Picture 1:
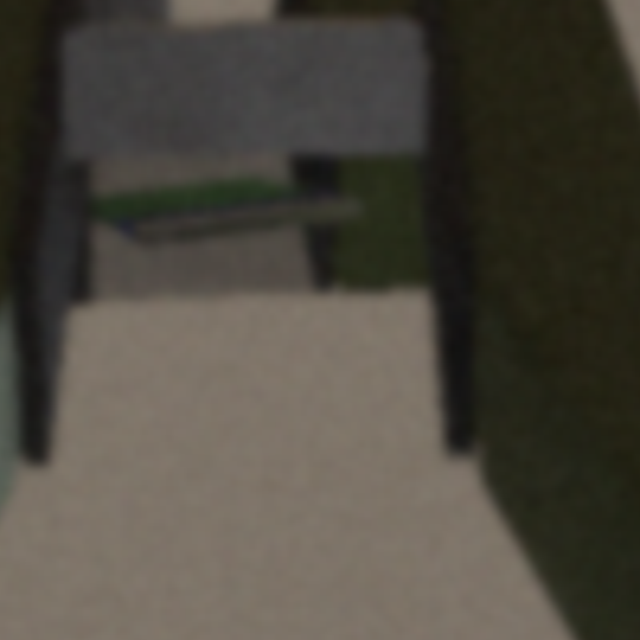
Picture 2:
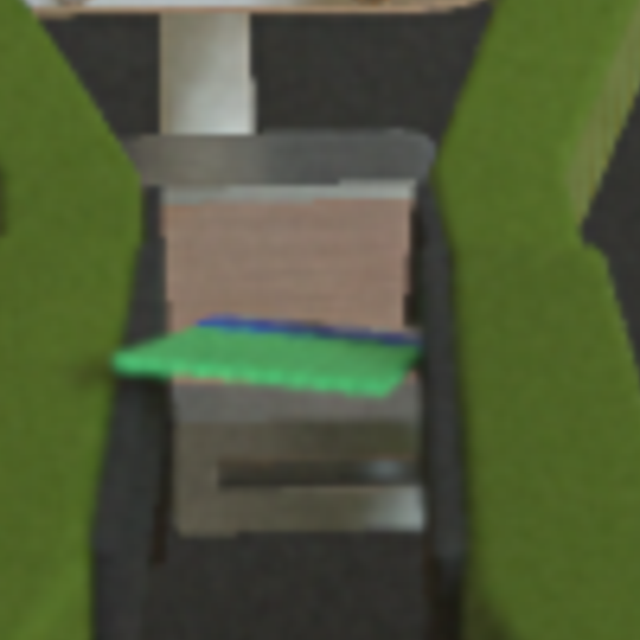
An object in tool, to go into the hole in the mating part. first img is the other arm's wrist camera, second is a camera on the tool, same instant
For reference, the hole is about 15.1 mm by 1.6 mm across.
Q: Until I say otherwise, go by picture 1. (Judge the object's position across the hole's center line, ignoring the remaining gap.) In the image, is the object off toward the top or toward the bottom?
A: Bottom
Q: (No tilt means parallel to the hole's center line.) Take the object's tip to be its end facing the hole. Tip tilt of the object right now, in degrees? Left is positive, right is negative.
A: -14°
